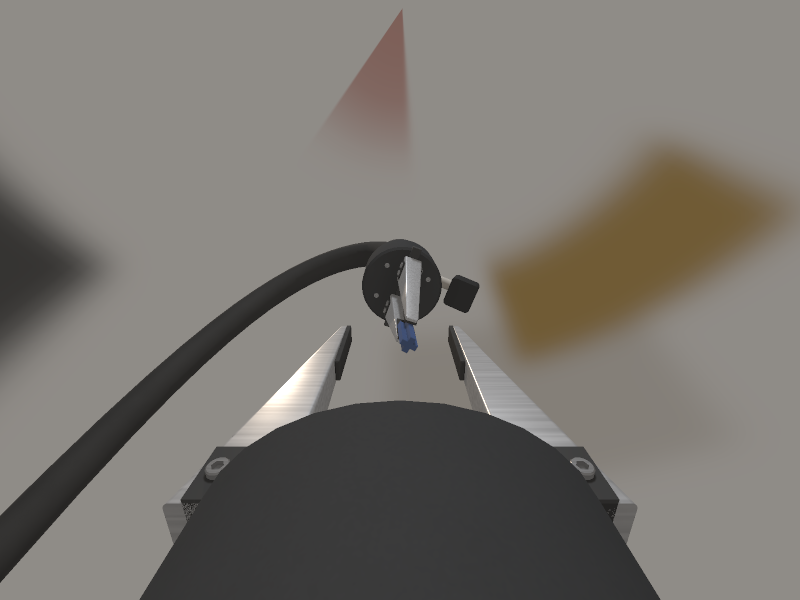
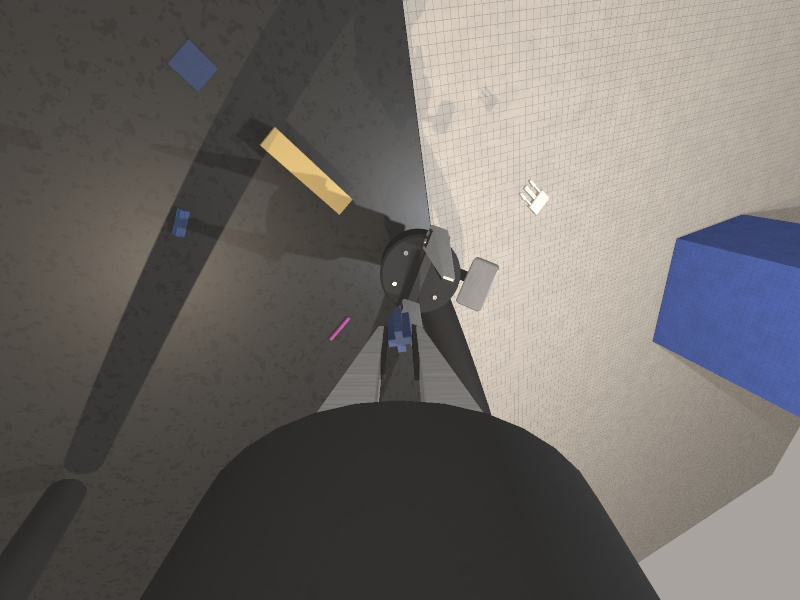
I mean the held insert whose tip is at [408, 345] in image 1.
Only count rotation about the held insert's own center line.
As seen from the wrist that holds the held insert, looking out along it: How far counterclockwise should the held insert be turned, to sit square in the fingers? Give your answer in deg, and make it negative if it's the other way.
-11
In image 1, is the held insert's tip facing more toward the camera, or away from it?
toward
